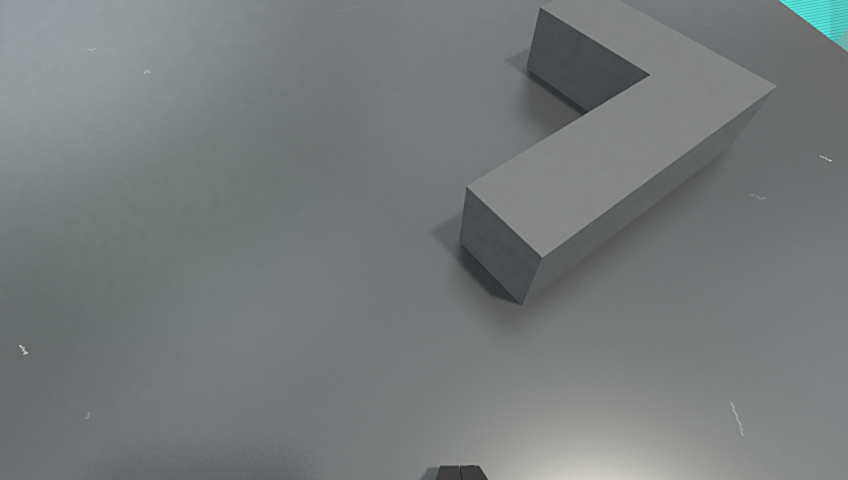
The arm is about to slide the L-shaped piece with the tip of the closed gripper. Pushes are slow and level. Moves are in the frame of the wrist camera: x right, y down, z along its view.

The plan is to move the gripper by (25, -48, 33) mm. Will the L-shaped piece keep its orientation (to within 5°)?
Yes
